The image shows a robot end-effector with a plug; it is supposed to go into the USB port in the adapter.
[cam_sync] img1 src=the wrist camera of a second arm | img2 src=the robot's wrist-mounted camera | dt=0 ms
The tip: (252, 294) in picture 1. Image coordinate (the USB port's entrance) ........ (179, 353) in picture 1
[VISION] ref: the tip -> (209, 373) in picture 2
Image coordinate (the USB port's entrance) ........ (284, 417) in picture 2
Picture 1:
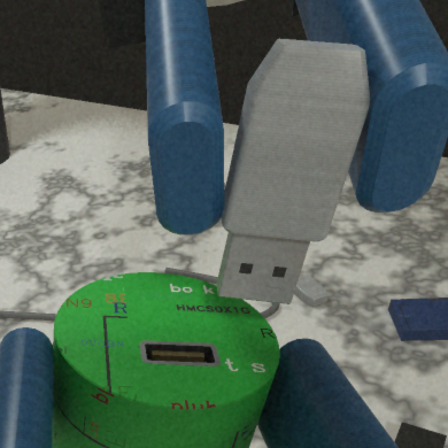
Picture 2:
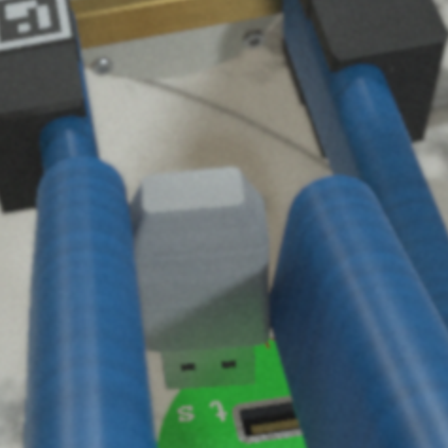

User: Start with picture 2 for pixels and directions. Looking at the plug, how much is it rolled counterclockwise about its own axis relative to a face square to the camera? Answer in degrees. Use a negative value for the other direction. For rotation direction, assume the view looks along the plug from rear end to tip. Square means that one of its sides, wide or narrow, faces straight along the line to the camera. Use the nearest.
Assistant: 0

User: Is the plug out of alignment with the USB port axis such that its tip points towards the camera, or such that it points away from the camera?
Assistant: away

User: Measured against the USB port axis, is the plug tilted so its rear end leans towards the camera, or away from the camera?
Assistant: towards

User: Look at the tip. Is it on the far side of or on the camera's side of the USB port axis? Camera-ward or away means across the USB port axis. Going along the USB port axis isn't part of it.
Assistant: camera's side

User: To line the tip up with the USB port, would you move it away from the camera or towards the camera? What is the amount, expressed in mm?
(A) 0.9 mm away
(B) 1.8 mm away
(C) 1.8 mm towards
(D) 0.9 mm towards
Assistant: B

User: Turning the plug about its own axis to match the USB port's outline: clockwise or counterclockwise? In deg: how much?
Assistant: counterclockwise, 7°

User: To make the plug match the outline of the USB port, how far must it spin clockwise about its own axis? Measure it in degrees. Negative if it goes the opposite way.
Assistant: -7

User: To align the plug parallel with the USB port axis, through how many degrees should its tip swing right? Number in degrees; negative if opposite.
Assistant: 0
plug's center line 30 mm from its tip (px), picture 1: (303, 107)
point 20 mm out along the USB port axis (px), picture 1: (200, 257)
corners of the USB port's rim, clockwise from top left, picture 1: (144, 343), (211, 346), (215, 363), (147, 360)
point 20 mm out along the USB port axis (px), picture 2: (284, 330)
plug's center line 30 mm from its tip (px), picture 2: (196, 235)
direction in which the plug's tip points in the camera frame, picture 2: [0.17, 0.65, 0.75]
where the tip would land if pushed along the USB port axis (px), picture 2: (214, 428)
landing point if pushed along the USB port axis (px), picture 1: (235, 355)
